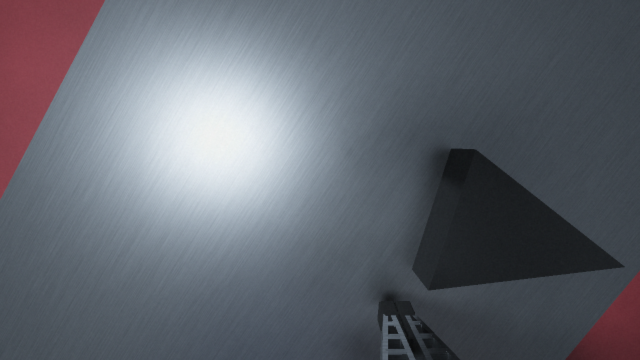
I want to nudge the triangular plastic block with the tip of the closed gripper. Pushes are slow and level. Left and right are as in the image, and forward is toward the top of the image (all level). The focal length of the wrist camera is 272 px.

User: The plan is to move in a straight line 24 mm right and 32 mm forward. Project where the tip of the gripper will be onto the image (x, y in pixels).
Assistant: (444, 249)

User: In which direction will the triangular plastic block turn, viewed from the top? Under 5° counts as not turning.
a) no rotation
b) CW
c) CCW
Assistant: b

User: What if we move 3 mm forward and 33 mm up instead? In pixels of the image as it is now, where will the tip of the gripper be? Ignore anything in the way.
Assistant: (418, 355)

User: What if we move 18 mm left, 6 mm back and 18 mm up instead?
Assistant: (364, 349)

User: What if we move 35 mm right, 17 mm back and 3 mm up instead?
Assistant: (462, 344)

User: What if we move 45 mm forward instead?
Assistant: (396, 223)
